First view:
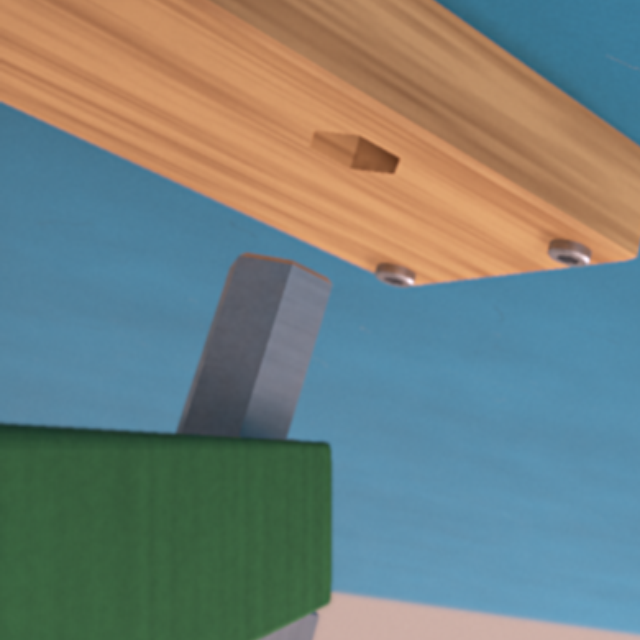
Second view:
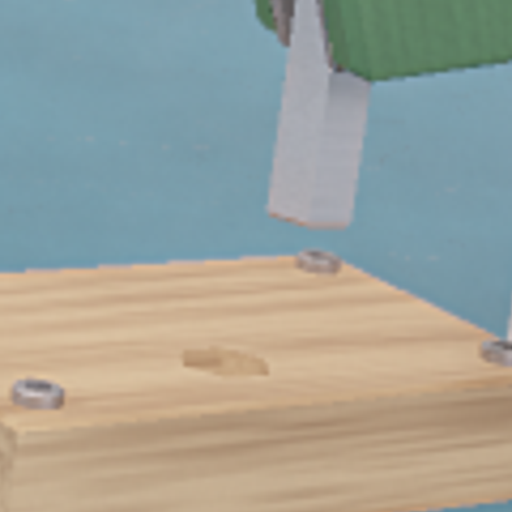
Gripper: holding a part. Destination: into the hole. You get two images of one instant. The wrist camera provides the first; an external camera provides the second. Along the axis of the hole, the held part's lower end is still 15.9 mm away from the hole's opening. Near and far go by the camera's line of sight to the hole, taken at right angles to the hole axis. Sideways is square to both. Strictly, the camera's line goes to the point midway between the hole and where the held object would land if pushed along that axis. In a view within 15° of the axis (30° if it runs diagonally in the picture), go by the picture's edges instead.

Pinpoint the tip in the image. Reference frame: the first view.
[283, 270]

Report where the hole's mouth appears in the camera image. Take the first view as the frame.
[355, 152]

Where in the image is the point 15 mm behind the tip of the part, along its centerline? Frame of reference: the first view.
[235, 421]

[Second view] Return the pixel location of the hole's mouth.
[224, 362]

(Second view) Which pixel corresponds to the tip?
[308, 217]

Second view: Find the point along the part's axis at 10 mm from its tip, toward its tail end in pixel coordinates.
[322, 118]

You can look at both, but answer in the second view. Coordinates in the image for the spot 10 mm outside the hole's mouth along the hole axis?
[237, 266]

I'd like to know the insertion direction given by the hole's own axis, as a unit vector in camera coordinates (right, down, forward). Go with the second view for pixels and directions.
[-0.16, 0.92, 0.36]

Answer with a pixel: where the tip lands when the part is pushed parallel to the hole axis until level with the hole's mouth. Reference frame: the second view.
[287, 369]

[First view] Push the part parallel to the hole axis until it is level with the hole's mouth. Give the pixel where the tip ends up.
[330, 122]

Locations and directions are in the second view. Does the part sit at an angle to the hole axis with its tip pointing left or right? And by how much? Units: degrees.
0 deg

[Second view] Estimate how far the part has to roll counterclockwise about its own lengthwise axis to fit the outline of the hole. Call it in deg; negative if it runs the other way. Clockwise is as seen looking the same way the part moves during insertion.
+8

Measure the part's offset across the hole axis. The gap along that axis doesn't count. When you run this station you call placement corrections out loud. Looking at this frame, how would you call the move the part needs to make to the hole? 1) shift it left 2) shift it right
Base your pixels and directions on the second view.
1

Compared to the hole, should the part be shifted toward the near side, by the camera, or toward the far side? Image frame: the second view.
Toward the near side, 1 mm.

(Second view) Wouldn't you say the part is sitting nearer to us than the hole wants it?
No
